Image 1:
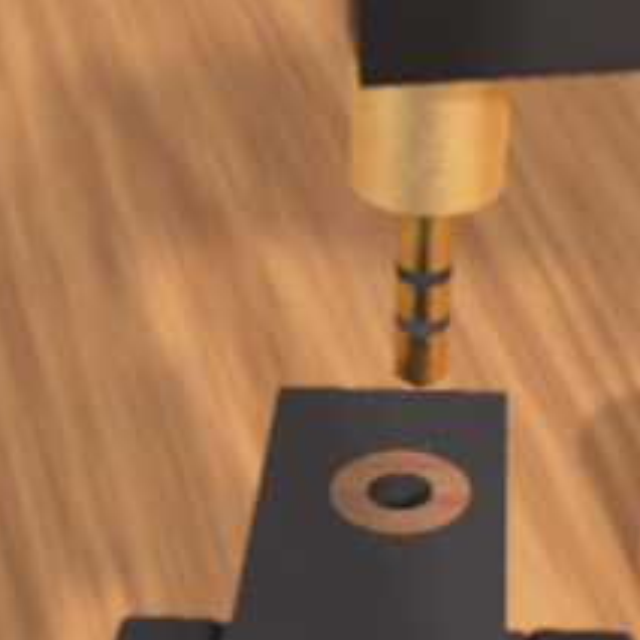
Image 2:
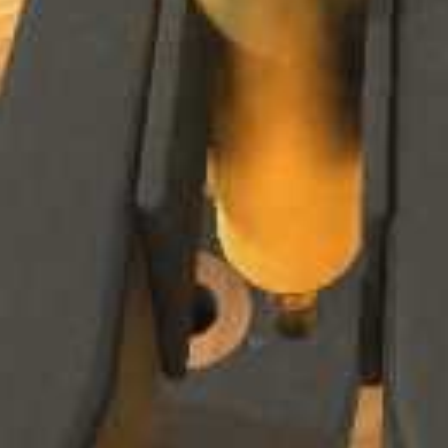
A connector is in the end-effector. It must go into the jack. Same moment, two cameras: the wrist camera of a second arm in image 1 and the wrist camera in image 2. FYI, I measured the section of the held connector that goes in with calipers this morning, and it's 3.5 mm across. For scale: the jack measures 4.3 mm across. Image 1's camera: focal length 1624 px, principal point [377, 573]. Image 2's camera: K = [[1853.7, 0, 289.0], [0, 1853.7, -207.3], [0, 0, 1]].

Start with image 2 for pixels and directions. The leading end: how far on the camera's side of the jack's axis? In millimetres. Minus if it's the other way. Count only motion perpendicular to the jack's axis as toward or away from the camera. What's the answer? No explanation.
3
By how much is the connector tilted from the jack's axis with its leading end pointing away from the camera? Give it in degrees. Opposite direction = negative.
1
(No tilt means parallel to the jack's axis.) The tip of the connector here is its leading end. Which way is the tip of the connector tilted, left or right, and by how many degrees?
Right, 2 degrees
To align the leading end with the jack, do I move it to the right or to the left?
Left
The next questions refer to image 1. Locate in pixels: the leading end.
[419, 377]
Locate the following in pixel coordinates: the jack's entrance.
[400, 491]
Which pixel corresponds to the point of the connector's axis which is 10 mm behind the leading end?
[425, 239]
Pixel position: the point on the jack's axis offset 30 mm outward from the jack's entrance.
[399, 18]
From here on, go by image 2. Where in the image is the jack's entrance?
[189, 308]
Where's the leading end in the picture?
[294, 319]
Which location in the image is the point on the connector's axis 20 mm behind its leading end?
[289, 179]
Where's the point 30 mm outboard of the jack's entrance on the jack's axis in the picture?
[174, 81]
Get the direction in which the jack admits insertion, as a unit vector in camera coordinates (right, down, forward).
[-0.01, 0.66, 0.75]
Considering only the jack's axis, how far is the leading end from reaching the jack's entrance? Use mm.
4 mm
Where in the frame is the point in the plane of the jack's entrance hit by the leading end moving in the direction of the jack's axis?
[294, 342]
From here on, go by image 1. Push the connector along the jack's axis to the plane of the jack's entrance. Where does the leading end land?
[419, 423]
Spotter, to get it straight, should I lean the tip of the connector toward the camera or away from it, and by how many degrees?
Toward the camera, 2°
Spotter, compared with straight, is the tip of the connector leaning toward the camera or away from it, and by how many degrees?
Away from the camera, 2°
